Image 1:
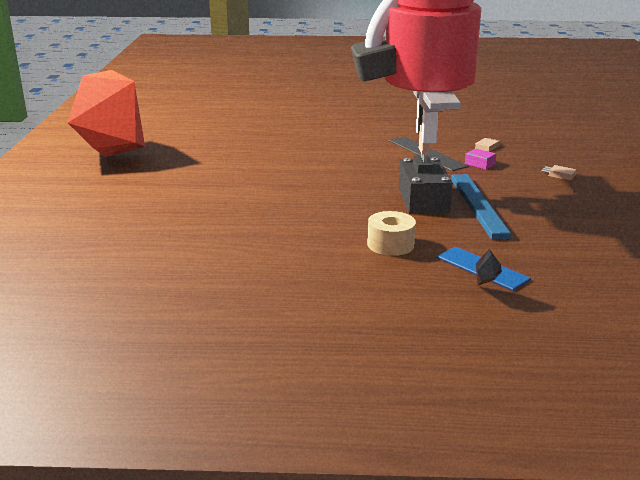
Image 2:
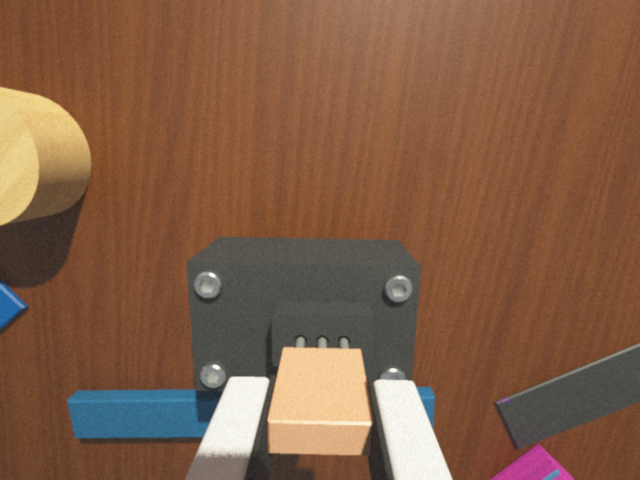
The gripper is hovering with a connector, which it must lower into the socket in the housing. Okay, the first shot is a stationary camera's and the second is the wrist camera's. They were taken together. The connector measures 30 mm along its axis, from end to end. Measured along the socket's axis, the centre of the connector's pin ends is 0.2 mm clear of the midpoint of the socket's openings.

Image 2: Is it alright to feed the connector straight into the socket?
Yes. It's lined up and straight, so slide it straight in.
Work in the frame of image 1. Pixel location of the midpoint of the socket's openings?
(423, 160)
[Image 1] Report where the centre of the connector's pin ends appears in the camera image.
(423, 159)
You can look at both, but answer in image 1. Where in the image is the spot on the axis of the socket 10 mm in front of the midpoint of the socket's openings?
(423, 149)
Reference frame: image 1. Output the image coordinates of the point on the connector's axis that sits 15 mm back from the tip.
(424, 143)
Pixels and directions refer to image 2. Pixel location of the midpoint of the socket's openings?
(322, 341)
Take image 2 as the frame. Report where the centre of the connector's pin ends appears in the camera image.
(322, 341)
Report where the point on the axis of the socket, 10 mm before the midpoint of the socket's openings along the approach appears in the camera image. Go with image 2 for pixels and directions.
(321, 365)
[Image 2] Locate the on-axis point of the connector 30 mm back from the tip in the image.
(320, 439)
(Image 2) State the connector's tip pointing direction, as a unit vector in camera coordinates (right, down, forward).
[0.02, -0.23, 0.97]
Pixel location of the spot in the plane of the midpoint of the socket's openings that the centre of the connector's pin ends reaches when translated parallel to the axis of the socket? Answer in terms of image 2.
(322, 341)
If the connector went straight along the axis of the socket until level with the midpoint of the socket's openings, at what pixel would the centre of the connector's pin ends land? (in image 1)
(423, 160)
